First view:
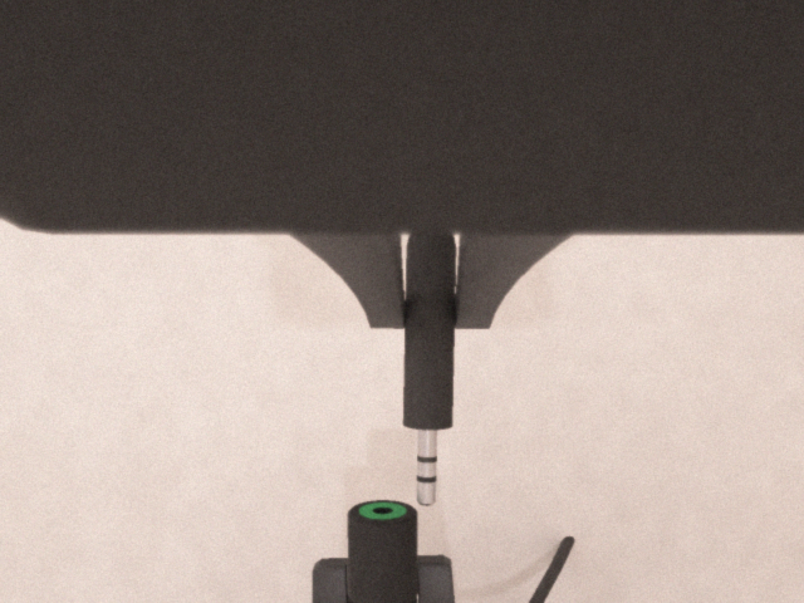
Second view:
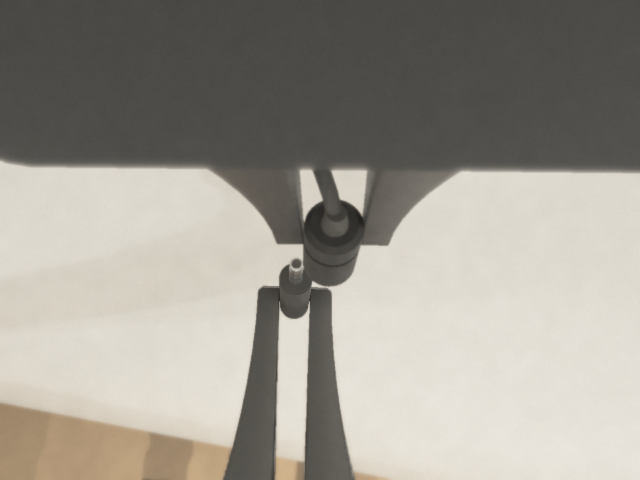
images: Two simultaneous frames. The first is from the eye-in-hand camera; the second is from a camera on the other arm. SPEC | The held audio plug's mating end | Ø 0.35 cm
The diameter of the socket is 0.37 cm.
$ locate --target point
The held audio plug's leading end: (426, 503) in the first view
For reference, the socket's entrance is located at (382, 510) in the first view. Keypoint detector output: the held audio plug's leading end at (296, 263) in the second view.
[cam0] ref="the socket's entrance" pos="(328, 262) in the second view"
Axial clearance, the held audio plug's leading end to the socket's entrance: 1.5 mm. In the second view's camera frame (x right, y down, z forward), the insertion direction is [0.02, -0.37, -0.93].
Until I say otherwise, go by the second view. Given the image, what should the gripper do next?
Swing the held audio plug's rear end 2° toward the camera, pivoting on its tip. Move the held audio plug 7.7 mm right and 0.6 mm away from the camera. Then slide it straight in.
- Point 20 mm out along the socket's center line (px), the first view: (382, 399)
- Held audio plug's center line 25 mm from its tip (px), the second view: (295, 288)
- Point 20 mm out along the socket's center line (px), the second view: (325, 285)
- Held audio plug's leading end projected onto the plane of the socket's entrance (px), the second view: (296, 261)
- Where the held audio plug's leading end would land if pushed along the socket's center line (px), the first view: (426, 511)
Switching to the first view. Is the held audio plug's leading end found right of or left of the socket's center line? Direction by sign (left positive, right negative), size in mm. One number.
-7.7
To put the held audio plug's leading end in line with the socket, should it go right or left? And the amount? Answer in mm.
Left, 7.7 mm
